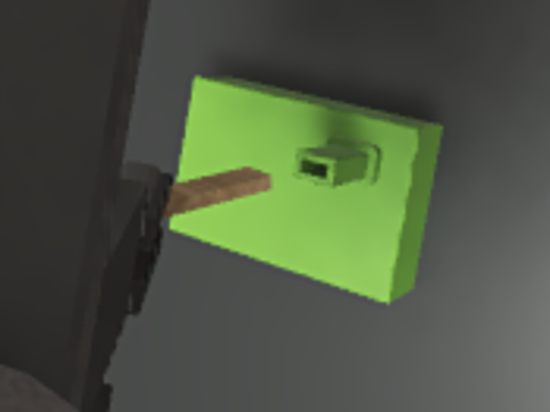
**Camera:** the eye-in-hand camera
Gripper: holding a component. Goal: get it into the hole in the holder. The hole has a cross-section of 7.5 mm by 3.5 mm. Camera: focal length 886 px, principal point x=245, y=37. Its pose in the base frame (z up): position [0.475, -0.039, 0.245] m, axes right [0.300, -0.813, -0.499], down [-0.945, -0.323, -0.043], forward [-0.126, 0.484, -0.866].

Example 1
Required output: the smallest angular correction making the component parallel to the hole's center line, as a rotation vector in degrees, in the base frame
[11, 10, 0]
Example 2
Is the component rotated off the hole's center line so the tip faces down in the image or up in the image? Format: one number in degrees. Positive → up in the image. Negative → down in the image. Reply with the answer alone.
2
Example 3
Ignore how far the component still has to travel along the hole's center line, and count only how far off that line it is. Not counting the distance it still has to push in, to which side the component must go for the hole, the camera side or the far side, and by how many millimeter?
To the far side, 3.2 mm.
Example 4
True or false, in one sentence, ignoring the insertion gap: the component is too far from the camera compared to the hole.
False, it is not too far from the camera.
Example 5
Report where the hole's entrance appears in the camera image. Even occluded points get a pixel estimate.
x=313, y=168
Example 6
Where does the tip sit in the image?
x=259, y=177
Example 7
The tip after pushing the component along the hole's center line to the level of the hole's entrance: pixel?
x=324, y=165
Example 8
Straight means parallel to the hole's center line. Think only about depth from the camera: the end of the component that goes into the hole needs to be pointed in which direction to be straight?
Away from the camera
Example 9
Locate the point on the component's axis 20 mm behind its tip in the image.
x=190, y=195
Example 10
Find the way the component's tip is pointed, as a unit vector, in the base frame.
[0.17, -0.20, -0.97]
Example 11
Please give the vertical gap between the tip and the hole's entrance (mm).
32.9 mm
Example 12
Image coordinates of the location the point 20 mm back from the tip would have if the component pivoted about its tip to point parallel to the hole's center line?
x=209, y=187
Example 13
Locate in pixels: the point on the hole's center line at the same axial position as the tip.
x=247, y=181
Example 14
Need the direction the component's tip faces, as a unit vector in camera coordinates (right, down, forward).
[0.69, -0.06, 0.72]
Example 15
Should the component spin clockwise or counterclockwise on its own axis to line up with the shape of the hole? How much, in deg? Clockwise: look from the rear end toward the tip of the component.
Unclear from this view: probably between 21° clockwise and 8° counterclockwise. I'd look again from closer, or from another side.
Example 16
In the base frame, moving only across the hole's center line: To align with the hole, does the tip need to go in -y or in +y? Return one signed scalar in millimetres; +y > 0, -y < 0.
2.5
